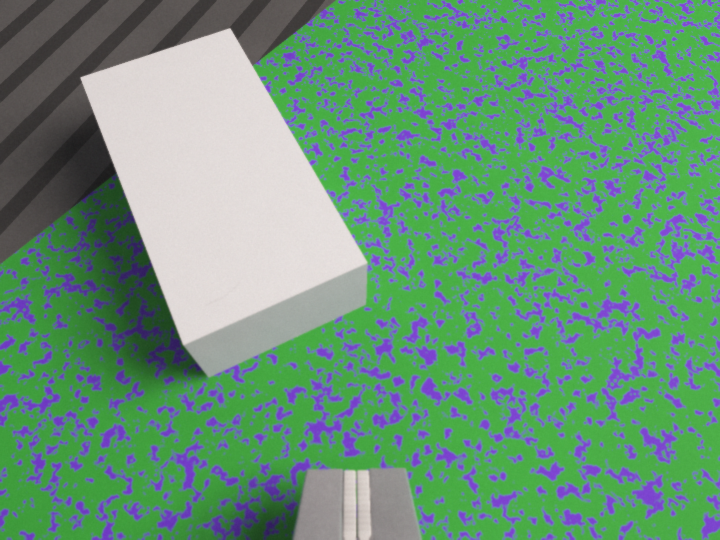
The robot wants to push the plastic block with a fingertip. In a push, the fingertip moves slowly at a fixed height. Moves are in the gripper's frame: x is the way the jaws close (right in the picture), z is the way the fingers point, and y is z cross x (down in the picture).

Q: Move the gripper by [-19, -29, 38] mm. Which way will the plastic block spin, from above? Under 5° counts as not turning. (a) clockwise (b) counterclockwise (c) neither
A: c

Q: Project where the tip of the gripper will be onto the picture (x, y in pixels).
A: [273, 277]
